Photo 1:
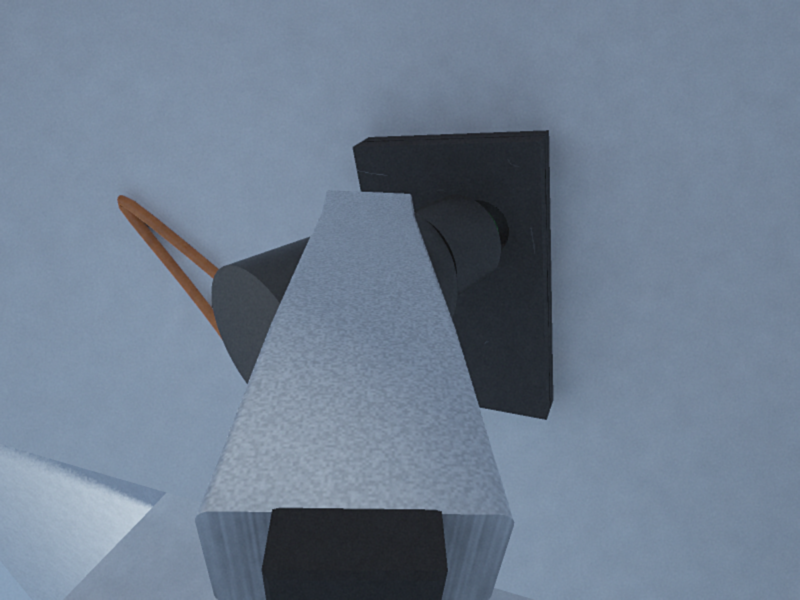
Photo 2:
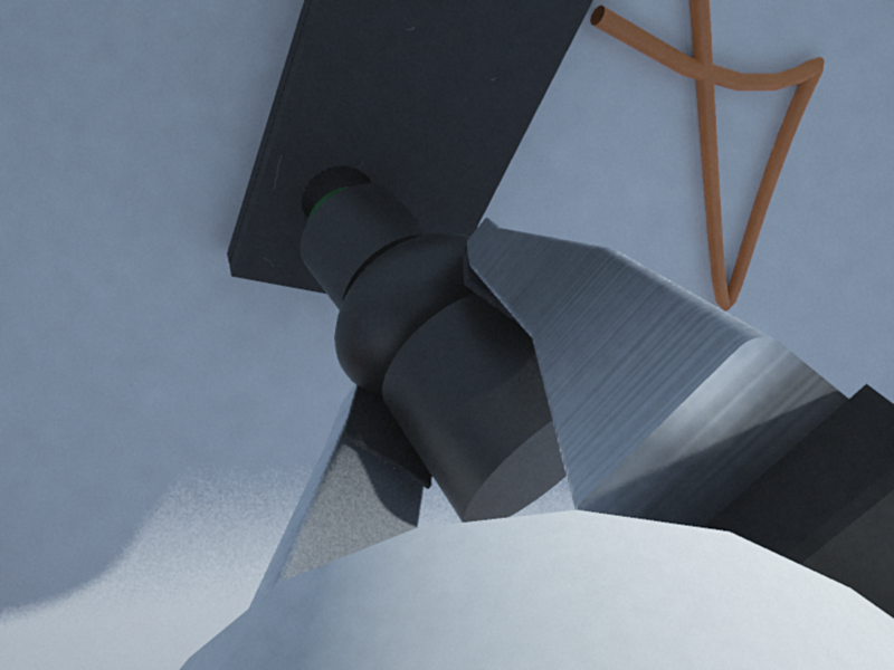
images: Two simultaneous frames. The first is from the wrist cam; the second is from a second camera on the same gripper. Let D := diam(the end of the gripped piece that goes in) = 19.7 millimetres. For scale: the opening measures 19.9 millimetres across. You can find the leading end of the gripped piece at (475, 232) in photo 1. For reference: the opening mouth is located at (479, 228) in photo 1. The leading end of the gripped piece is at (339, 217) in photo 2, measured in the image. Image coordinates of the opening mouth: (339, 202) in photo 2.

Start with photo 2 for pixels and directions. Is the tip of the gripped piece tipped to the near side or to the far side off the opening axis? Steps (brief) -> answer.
If it were straight, the gripped piece would be seen about 31° from end-on
It's seen about 47° from end-on
Its tail end leans 47 - 31 = 16° to the far side, so its tip points to the near side
=> near side
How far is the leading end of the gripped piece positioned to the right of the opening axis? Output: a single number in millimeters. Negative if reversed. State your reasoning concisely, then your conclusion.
Tip at (339, 217), opening at (339, 202)
Gap along the axis ≈ 6.4 mm
Pushed straight in, it lands at (334, 206)
Its miss has a component of 6.7 px left
Scale that way ≈ 3.74 px/mm
Offset = 6.7 / 3.74 = 1.8 mm
=> -1.8
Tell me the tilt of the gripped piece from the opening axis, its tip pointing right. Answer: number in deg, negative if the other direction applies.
-10
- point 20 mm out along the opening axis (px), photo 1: (458, 255)
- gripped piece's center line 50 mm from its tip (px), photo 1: (363, 290)
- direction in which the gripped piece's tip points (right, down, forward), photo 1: [0.69, -0.39, 0.61]
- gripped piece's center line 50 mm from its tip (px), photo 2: (448, 347)
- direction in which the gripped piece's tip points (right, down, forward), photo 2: [-0.57, -0.67, 0.48]
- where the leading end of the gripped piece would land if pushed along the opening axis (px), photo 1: (481, 224)
